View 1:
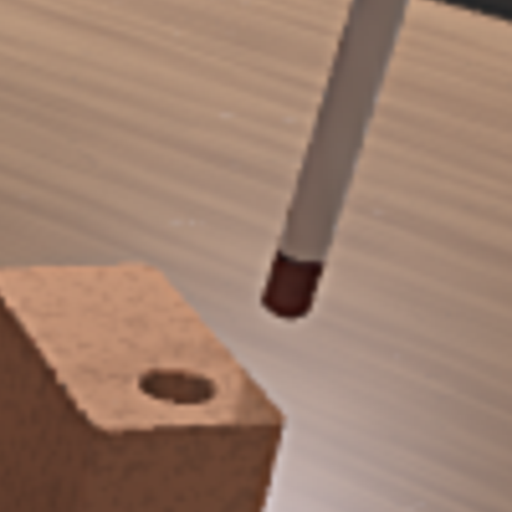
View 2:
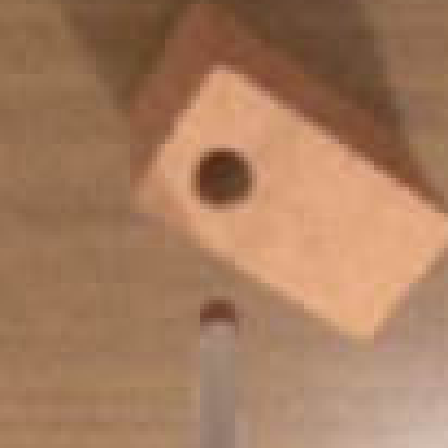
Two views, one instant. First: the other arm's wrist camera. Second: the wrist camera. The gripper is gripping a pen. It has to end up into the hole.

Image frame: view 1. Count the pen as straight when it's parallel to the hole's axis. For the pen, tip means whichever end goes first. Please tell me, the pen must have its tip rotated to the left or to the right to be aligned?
To the right.
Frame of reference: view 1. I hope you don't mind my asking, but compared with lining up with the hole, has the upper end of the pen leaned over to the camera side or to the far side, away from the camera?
Camera side
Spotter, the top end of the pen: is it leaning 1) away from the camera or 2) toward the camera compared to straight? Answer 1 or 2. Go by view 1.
2
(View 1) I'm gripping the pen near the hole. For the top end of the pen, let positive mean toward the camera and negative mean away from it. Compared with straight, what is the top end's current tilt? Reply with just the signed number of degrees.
5
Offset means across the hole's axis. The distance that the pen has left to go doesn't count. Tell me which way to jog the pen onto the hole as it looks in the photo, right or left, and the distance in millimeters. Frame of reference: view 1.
Left, 13.4 millimeters
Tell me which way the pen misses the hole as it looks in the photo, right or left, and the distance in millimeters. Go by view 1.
Right, 13.4 millimeters
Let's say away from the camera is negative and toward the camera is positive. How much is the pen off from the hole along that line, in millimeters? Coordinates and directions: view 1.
-21.7 mm
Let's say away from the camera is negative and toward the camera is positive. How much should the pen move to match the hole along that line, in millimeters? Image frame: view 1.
+21.7 mm
